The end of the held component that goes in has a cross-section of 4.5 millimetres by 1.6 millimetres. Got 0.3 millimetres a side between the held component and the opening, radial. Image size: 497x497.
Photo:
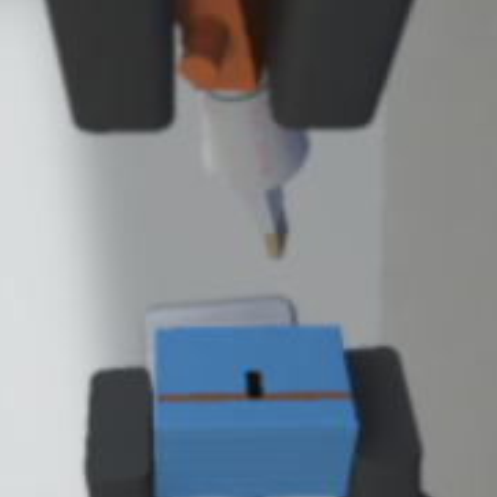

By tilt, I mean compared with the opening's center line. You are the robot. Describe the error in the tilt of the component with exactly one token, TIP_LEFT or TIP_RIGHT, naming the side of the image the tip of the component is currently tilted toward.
TIP_RIGHT
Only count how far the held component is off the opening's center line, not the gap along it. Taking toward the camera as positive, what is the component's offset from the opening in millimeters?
-1.1 mm
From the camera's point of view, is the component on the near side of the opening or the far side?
The far side.
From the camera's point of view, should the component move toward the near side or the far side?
Toward the near side.
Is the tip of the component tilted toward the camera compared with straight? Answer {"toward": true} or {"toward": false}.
{"toward": false}
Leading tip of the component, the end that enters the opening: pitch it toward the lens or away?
Toward the lens
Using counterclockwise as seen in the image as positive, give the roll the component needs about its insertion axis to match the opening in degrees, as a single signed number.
16.9
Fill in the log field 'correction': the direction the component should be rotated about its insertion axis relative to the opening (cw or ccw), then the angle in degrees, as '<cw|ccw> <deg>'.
ccw 16.9
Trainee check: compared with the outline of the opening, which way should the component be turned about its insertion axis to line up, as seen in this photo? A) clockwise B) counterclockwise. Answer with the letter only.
B
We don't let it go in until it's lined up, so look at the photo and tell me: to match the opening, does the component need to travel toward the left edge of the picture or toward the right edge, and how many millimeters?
Toward the left edge, 1.6 mm
